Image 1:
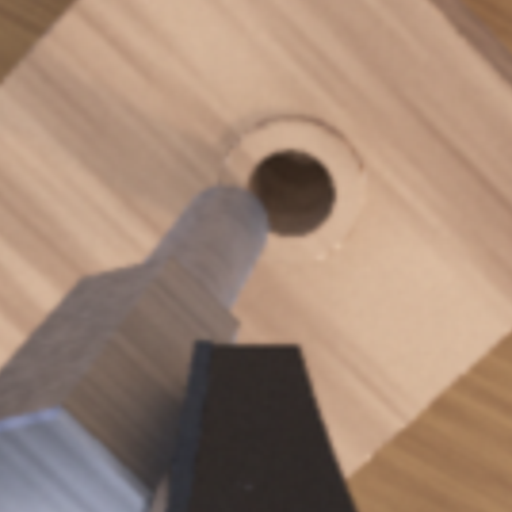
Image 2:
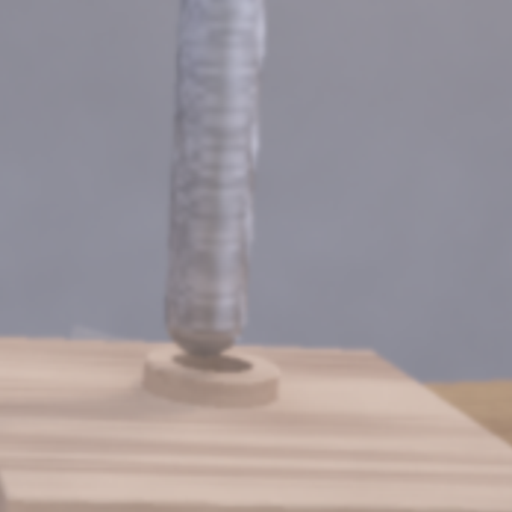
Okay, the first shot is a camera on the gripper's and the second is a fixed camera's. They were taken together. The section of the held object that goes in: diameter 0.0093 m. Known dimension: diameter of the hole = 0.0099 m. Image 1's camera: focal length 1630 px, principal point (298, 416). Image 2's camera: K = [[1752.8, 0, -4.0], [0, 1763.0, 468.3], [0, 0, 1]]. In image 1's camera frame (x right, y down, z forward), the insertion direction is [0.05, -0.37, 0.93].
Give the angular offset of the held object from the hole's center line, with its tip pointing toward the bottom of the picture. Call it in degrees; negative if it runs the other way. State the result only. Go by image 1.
1.3

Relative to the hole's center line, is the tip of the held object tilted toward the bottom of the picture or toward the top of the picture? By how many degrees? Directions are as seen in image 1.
Down, 1.3°

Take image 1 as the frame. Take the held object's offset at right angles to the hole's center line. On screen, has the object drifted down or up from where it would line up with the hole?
Down

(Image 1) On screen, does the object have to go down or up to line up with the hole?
Up

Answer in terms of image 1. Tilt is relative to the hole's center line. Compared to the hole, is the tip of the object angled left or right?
Right.

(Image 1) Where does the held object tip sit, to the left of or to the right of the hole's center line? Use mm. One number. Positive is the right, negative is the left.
-6.4

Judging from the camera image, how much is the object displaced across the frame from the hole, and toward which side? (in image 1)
6.4 mm toward the left
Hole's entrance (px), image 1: (290, 194)
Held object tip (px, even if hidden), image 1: (231, 218)
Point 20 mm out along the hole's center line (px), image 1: (279, 242)
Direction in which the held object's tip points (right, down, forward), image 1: [0.11, -0.34, 0.93]
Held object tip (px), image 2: (203, 355)
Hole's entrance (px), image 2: (212, 362)
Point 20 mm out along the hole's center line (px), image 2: (230, 194)
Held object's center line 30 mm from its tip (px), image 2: (217, 90)
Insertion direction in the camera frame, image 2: [-0.07, 0.95, 0.29]
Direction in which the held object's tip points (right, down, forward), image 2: [-0.02, 0.95, 0.32]
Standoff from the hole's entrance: 2.2 mm
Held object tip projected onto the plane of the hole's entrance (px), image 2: (201, 374)
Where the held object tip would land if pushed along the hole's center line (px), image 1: (233, 213)
